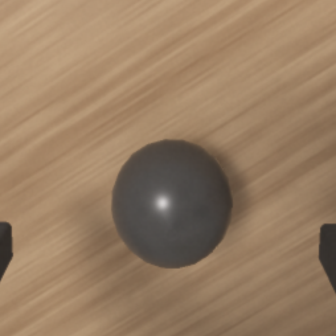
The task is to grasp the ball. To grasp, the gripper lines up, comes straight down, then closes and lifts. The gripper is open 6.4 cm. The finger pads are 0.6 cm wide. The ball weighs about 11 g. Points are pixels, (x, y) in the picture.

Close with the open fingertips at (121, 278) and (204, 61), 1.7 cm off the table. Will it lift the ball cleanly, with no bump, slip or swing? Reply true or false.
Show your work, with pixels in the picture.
Way in: clear.
The fingers overlap it by 1.5 cm from their tips.
Width at the pads: 3.1 cm
Once gripped, the pads press on it about 15° from head-on.
Weight: about 11 g
Center of mass: (172, 200), 0.5 cm horizontally from the middle of where it's gripped
The pads can hold that.
Answer: true
